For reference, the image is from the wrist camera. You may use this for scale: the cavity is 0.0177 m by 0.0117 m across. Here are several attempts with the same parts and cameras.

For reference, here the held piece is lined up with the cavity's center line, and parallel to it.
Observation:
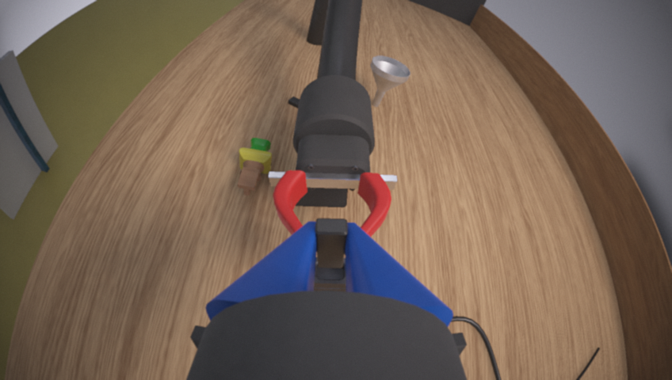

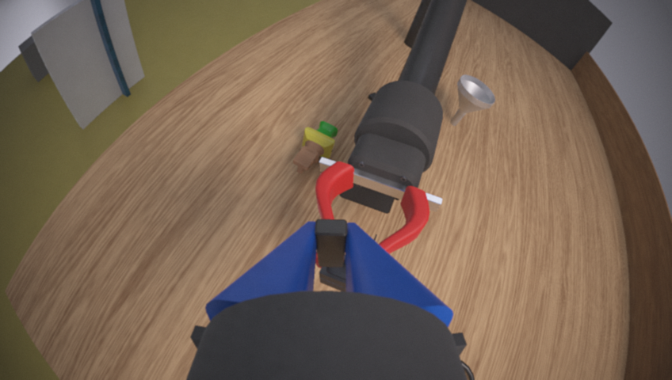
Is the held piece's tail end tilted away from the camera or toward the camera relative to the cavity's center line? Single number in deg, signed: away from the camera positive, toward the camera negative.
0.0

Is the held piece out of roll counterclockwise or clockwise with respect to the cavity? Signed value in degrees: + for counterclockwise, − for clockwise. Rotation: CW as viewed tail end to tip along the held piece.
22.2

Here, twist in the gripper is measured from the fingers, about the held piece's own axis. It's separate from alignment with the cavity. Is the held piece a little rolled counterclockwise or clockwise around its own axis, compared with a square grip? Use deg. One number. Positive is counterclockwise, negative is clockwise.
0.0

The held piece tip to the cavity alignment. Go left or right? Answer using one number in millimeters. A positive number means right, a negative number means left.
7

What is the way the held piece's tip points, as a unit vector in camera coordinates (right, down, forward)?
[-0.02, 0.58, 0.82]

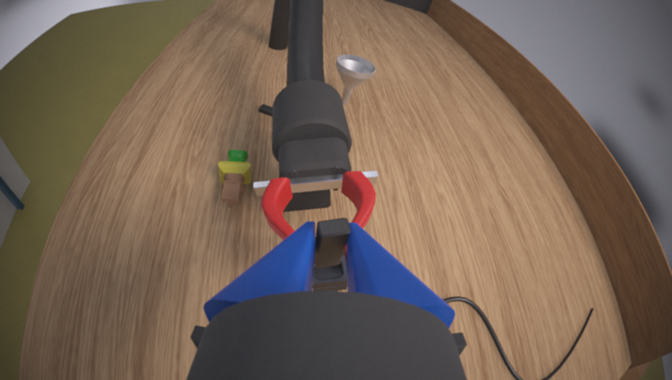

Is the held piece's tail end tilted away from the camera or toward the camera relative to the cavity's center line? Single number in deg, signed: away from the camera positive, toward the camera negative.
-1.5

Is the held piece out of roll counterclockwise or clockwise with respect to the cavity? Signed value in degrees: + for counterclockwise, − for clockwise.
5.0

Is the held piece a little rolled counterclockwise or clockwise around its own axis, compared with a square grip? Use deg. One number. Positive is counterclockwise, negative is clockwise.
14.0

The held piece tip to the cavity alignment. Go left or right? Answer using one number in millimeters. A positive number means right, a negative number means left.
1

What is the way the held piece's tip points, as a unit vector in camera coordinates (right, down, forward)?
[-0.11, 0.58, 0.81]
